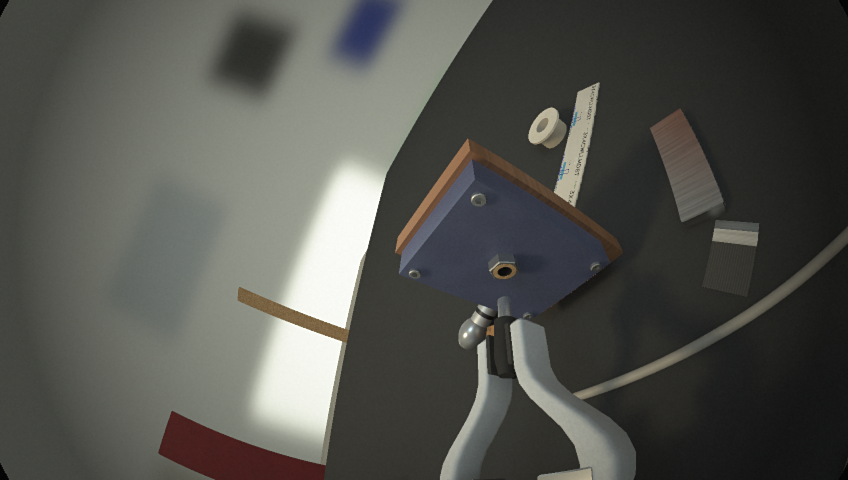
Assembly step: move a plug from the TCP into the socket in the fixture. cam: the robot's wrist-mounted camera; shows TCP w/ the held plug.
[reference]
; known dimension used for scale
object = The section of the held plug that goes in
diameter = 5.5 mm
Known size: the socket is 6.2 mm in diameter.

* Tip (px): (504, 298)
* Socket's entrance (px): (504, 271)
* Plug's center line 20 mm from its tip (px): (506, 342)
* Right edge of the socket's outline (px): (511, 270)
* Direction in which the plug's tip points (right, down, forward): [0.12, -0.69, 0.72]
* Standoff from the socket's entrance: 9 mm
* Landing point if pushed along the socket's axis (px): (501, 280)
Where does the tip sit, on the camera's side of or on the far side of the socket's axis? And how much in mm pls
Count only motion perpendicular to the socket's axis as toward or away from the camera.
6 mm to the far side
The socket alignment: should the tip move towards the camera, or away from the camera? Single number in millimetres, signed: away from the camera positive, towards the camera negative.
-6
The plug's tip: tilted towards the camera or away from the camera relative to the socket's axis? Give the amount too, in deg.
1.5 degrees away
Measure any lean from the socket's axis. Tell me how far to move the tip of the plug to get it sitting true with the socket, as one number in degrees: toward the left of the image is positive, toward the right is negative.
3.2°
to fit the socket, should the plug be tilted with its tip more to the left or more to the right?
left
